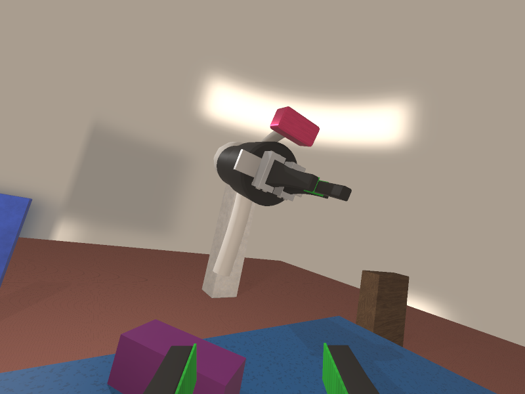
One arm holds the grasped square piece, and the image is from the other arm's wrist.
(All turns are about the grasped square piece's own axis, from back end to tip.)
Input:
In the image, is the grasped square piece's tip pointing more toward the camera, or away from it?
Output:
toward
